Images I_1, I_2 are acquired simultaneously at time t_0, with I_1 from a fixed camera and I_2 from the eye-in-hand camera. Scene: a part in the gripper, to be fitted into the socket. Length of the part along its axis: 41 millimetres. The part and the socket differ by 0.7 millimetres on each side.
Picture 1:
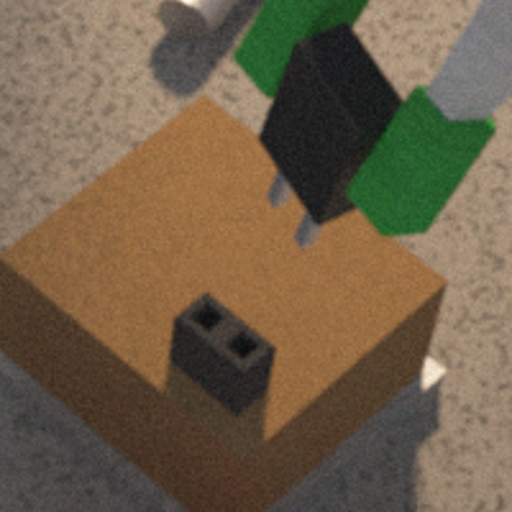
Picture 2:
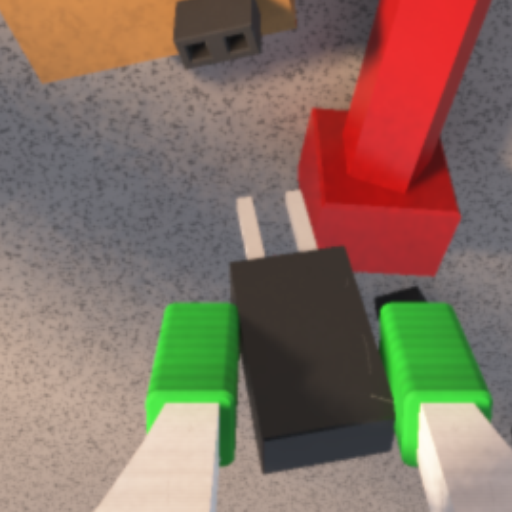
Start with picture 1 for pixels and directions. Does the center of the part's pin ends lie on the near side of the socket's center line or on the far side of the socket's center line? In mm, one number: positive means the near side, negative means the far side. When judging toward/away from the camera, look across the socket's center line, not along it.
5

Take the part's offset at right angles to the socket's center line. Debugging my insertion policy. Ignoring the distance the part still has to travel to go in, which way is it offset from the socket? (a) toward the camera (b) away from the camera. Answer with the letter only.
a

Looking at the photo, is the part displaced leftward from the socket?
No

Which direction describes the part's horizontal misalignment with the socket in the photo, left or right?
Right

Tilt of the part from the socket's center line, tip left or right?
left

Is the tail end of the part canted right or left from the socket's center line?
right

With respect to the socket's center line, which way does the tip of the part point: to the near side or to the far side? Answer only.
far side

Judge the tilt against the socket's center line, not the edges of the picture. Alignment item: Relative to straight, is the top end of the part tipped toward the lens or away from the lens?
The top end is tipped 6° toward the lens.

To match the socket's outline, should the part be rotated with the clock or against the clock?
against

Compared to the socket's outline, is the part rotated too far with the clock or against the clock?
with
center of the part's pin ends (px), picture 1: x=290, y=220
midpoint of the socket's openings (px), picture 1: x=225, y=331
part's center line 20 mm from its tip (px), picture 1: x=319, y=153
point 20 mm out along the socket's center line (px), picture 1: x=236, y=261
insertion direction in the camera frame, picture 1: [-0.02, 0.59, 0.81]
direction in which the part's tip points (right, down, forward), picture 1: [-0.12, 0.48, 0.87]
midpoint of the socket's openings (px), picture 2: x=217, y=48
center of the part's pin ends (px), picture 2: x=268, y=199
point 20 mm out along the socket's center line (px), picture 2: x=216, y=119
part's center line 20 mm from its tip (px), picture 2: x=294, y=303
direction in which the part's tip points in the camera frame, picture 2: [-0.18, -0.62, 0.76]
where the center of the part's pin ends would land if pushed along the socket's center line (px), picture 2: x=262, y=39
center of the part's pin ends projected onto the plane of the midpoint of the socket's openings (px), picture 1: x=263, y=365
